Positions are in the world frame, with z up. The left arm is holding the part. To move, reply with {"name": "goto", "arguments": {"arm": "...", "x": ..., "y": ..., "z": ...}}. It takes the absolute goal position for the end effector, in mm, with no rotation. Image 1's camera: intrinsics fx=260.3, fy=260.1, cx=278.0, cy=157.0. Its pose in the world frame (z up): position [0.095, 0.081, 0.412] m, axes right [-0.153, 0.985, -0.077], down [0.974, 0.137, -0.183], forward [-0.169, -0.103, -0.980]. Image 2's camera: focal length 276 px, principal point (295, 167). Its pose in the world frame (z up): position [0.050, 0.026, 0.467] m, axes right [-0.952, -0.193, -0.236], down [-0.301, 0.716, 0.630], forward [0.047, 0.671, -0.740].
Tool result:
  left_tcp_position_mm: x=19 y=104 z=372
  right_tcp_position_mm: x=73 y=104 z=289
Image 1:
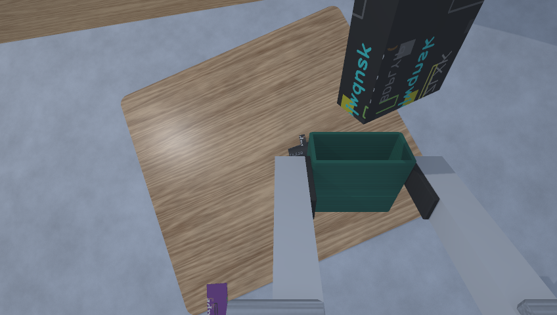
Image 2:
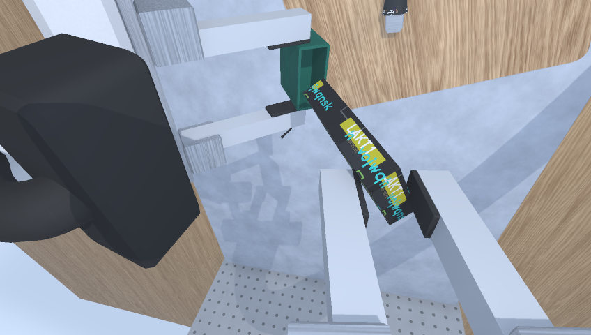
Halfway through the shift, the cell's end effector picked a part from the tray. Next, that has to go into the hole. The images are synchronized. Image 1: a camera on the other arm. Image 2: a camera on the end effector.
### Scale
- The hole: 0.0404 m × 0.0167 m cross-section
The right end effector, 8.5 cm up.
{"name": "goto", "arguments": {"arm": "right", "x": 73, "y": 104, "z": 374}}
